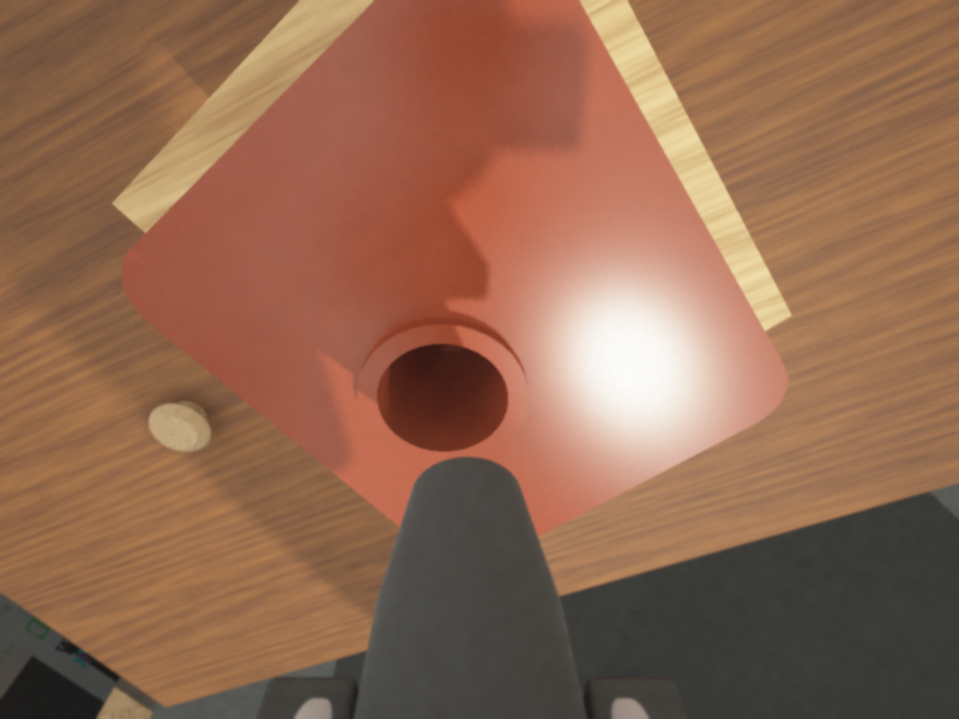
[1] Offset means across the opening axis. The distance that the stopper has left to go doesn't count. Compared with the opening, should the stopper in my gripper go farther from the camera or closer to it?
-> It should go closer to the camera.
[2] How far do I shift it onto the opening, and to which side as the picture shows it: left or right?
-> 5.1 mm to the left
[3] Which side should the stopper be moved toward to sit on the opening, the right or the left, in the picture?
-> left
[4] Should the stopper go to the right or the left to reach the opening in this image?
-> The left
